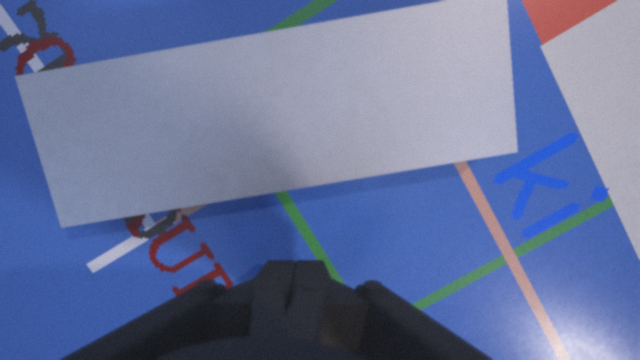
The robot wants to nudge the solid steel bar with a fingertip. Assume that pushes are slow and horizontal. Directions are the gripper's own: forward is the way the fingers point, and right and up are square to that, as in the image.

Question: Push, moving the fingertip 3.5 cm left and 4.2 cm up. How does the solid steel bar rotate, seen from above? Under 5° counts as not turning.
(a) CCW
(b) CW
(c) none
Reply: b

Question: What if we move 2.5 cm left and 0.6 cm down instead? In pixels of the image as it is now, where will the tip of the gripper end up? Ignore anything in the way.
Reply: (217, 308)
